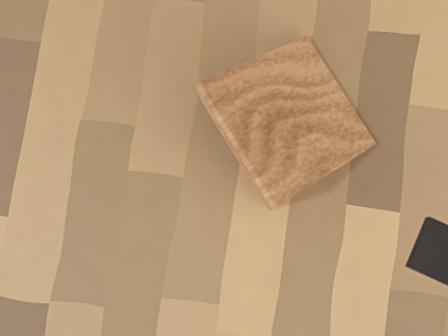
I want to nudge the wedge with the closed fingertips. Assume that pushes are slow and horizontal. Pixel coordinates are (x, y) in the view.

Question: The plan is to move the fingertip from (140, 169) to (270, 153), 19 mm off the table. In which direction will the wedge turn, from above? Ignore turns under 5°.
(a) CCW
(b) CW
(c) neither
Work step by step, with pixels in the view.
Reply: In the view, it goes mostly right.
The center of mass is at (274, 128).
The push's line passes below the center of mass.
Pushing right, below the center of mass, turns it counterclockwise.
Answer: a
